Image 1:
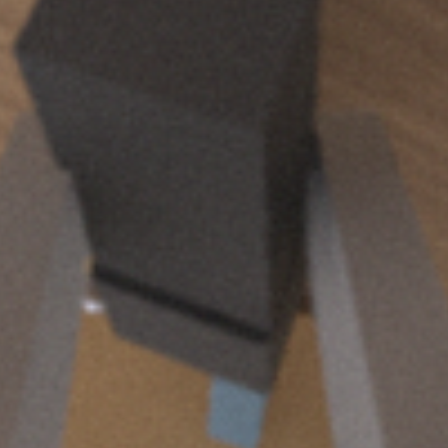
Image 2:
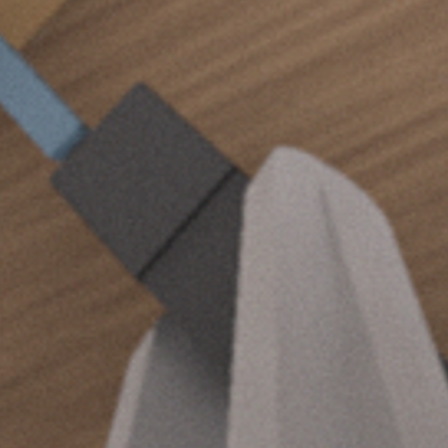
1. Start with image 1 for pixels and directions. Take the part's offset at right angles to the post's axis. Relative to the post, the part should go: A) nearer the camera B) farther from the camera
A

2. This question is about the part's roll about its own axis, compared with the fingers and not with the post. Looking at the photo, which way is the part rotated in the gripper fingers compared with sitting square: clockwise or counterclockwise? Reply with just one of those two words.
clockwise

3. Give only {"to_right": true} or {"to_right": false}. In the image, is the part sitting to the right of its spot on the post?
{"to_right": false}

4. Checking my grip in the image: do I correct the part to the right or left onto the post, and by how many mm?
Right, 3.5 mm

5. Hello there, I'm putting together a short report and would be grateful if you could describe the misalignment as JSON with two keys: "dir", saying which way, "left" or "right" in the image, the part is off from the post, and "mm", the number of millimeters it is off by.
{"dir": "left", "mm": 3.5}

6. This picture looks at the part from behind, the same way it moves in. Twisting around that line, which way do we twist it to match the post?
Counterclockwise.

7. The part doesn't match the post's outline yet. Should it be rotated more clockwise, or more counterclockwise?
It should be rotated more counterclockwise.

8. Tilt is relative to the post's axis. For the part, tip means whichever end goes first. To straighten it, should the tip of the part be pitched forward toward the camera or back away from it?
The tip should be pitched forward toward the camera.

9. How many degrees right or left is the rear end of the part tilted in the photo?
4° left.

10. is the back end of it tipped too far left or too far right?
left

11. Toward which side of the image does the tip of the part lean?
Right
